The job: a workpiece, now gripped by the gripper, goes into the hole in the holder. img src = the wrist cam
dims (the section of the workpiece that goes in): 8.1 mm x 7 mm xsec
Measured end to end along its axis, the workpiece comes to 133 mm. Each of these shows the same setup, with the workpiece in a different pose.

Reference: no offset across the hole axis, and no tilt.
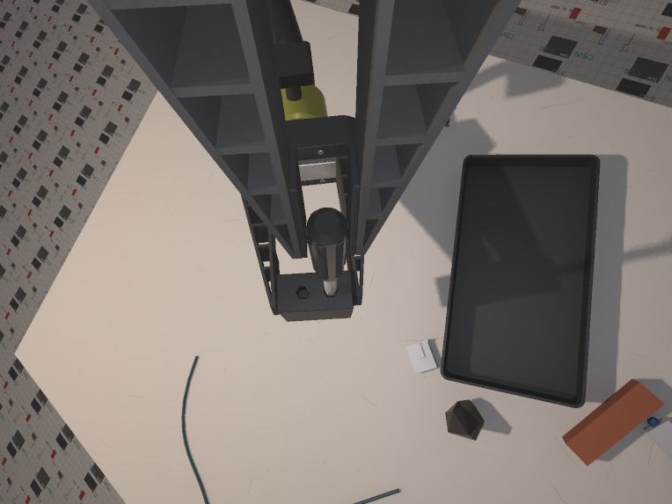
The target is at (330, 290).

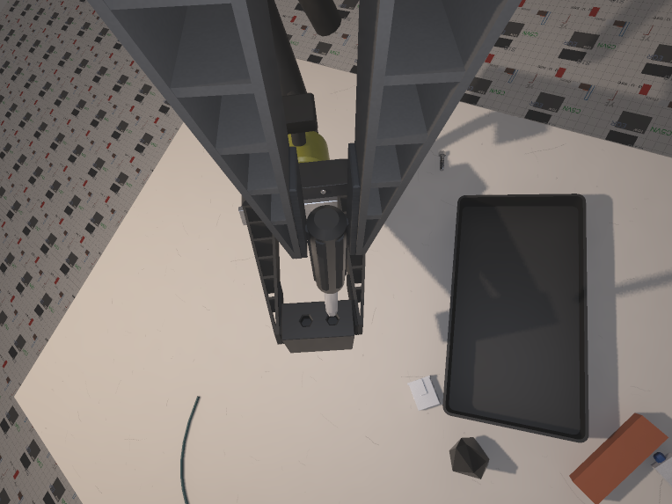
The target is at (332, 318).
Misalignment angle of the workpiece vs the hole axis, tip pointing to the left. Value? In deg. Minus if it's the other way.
0.0
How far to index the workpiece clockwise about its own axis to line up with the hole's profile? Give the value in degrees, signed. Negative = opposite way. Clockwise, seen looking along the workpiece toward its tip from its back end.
0.0
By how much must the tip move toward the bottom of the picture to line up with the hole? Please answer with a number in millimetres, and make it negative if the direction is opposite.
0
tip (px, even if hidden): (332, 311)

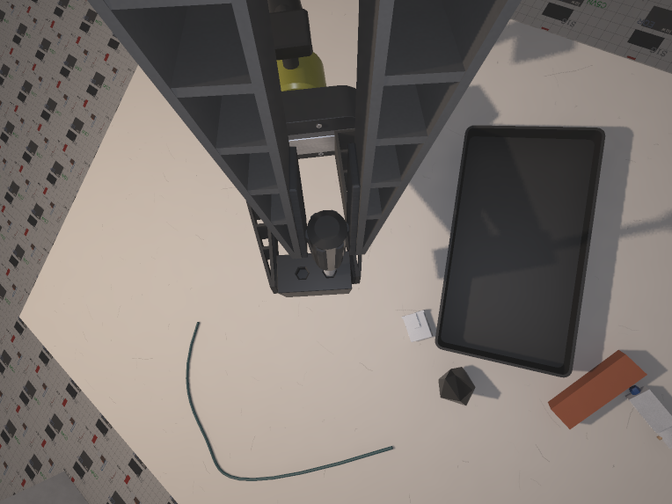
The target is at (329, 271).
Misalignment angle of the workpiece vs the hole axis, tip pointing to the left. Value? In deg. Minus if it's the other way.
0.0
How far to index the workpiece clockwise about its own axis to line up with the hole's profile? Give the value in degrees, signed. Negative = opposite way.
0.0
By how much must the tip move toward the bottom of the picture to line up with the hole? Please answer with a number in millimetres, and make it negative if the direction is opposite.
0
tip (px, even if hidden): (329, 271)

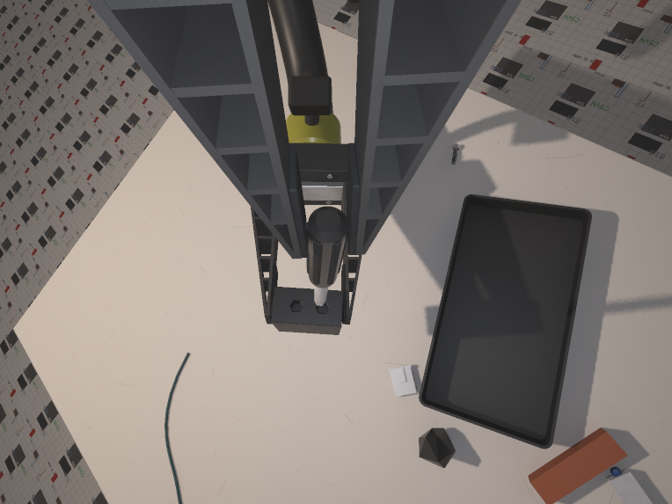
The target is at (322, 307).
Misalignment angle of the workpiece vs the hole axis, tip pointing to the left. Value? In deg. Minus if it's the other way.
1.7
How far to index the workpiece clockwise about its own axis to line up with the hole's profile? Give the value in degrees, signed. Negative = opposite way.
-3.8
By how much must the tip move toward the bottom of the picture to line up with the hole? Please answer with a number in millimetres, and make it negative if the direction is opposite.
0
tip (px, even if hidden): (320, 300)

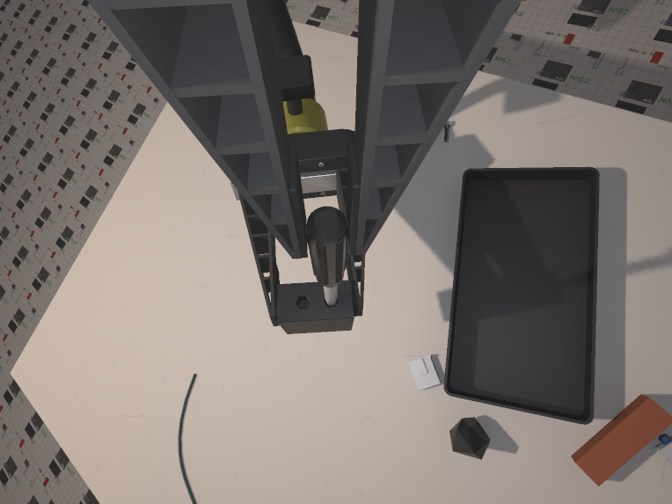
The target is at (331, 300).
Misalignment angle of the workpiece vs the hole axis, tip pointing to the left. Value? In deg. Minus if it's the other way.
0.0
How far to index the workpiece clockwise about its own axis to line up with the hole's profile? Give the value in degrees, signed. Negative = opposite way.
0.0
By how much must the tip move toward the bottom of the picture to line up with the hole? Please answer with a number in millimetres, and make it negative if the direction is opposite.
0
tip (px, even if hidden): (331, 299)

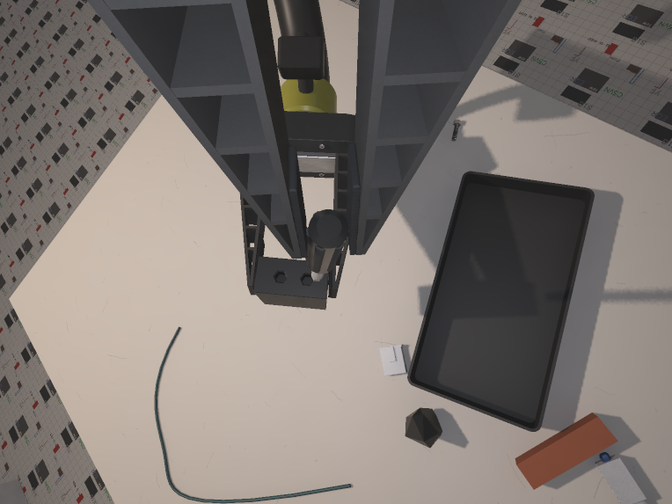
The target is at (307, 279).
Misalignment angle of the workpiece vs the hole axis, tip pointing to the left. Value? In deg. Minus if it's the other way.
3.0
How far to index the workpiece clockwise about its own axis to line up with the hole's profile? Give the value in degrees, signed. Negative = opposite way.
4.2
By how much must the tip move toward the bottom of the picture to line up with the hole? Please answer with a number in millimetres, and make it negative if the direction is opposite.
0
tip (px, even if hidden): (316, 276)

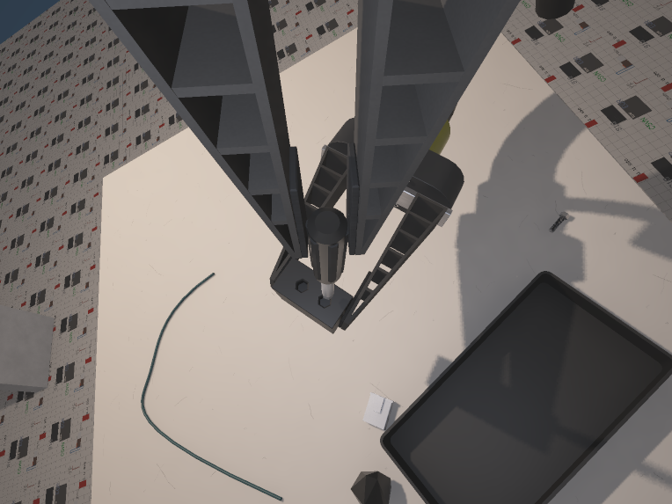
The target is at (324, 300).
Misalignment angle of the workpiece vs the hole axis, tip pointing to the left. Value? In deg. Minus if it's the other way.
1.5
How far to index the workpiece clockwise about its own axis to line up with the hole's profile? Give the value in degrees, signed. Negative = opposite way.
14.4
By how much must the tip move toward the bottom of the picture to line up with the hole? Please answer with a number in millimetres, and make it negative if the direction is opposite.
4
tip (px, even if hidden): (327, 294)

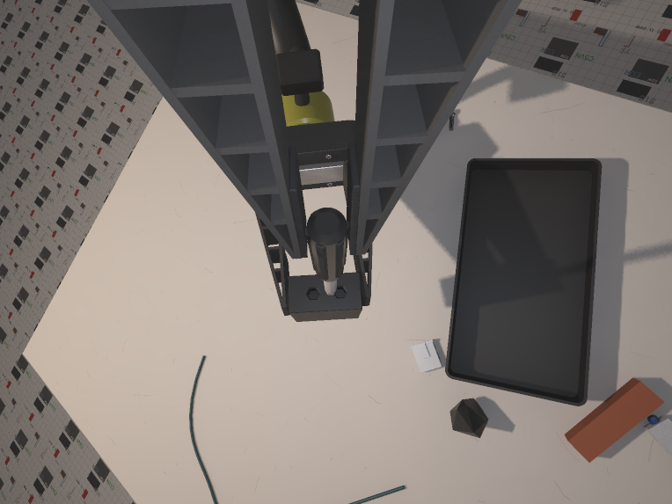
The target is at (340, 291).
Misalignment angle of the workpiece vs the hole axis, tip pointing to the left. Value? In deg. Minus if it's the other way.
0.0
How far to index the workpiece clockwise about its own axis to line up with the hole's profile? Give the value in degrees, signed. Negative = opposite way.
0.0
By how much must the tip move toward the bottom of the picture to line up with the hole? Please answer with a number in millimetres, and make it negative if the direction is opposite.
-1
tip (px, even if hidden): (330, 290)
